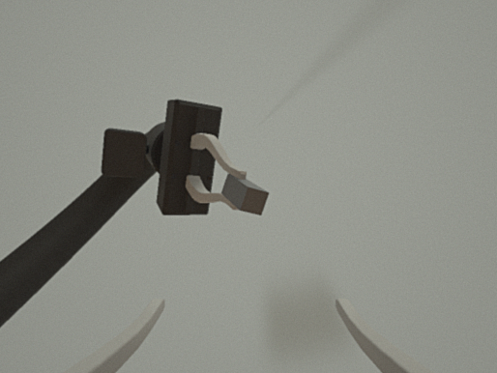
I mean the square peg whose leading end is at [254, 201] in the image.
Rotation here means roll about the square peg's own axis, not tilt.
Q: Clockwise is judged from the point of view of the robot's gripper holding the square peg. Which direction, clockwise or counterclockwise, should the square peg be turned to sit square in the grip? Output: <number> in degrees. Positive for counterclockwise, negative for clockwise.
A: -11

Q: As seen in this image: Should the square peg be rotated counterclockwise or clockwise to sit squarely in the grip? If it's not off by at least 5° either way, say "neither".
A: Counterclockwise

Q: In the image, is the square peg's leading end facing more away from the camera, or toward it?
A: Toward

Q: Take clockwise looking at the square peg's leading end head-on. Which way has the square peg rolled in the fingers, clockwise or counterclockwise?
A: Clockwise
